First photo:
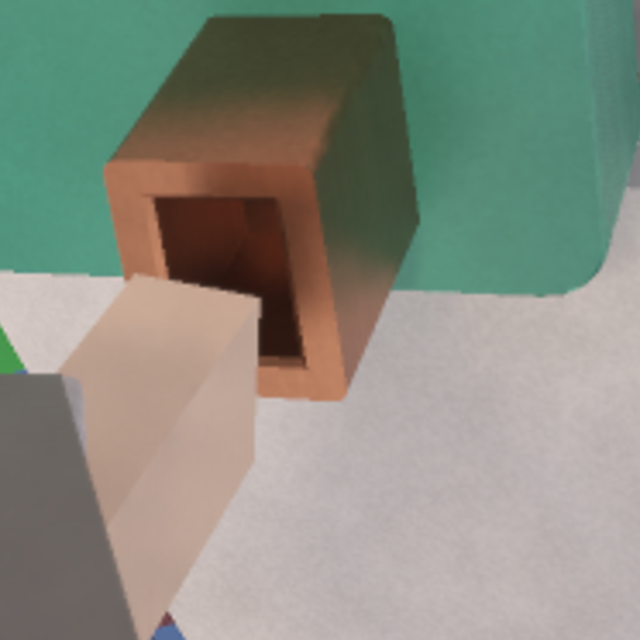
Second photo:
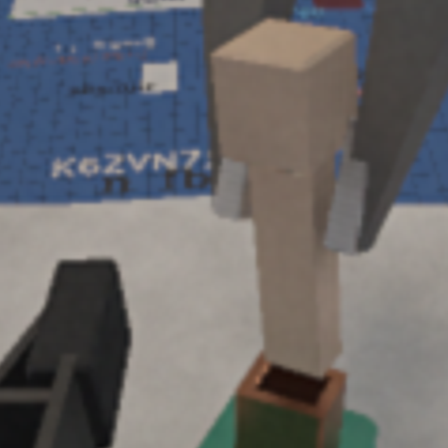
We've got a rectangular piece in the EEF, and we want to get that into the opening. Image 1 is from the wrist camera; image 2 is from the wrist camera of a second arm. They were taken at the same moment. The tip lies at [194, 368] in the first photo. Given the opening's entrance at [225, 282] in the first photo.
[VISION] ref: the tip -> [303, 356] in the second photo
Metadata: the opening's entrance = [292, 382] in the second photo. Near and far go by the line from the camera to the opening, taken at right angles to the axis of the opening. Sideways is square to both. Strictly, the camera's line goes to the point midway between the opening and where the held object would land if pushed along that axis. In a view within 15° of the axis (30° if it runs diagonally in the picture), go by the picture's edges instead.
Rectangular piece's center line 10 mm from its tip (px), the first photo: [147, 436]
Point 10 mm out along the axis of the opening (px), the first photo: [184, 356]
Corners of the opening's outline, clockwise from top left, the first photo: [150, 201], [273, 204], [299, 362], [179, 355]
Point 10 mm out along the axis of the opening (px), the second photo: [294, 347]
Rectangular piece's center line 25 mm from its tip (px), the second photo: [297, 259]
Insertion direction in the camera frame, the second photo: [-0.04, 0.81, 0.58]
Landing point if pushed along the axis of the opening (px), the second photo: [301, 385]
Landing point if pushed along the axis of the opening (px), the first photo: [227, 307]
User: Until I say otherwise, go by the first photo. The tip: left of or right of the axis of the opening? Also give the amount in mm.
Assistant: 1.1 mm right
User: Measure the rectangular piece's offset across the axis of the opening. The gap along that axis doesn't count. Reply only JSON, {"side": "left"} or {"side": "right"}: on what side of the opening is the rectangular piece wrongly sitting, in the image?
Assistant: {"side": "right"}
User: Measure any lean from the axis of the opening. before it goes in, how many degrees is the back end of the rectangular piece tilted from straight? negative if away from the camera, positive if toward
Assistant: +5°
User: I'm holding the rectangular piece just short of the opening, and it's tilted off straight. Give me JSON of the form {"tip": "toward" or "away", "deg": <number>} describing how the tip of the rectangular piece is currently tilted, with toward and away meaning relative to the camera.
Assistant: {"tip": "away", "deg": 5}
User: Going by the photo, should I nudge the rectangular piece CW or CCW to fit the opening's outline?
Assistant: Nudge it 9° CCW.
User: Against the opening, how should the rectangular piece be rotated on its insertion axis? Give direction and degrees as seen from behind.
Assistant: Anticlockwise 9°
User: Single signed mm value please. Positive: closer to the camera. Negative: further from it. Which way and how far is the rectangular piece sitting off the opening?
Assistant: -2.0
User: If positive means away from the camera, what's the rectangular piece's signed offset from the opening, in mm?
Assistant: +2.0 mm
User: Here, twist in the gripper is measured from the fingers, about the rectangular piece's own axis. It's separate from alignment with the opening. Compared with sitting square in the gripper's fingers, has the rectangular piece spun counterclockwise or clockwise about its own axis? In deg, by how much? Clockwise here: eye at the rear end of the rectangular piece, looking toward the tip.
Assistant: 2° counterclockwise
